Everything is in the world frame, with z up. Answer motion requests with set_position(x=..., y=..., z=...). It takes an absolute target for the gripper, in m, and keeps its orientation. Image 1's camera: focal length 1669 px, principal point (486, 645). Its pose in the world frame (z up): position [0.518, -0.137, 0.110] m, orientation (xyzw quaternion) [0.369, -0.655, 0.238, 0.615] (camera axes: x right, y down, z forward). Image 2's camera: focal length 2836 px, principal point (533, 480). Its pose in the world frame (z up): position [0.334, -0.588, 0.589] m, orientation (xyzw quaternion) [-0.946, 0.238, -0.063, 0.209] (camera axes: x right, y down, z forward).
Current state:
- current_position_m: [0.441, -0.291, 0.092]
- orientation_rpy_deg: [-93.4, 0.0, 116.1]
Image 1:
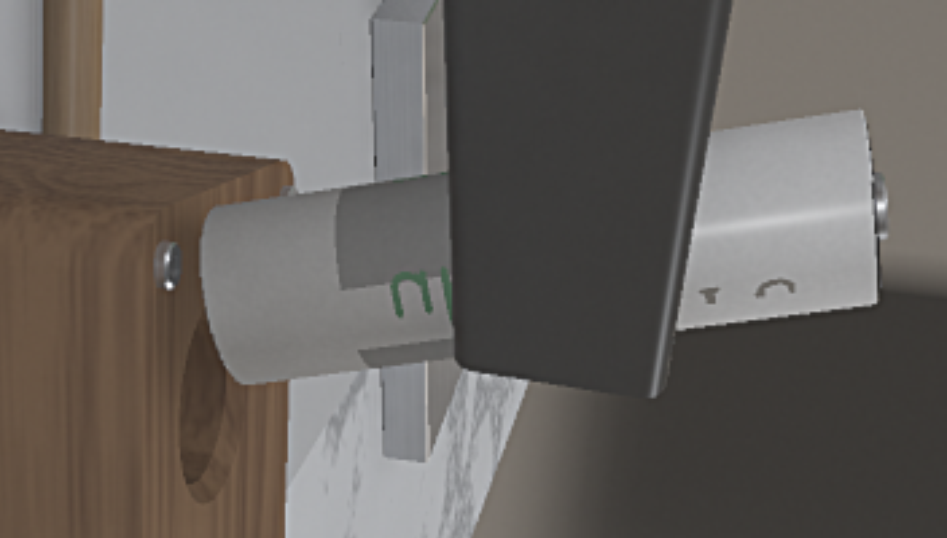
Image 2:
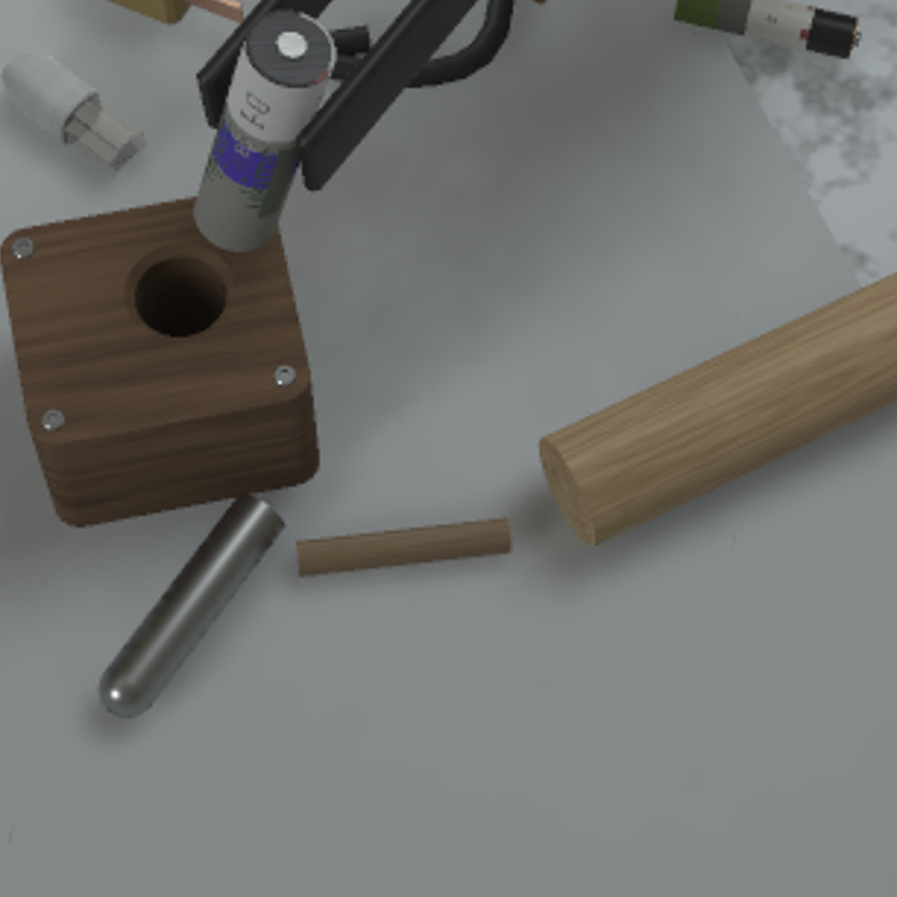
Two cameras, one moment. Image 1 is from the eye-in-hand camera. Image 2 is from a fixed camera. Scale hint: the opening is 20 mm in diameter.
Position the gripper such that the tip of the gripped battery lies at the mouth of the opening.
set_position(x=0.423, y=-0.299, z=0.086)
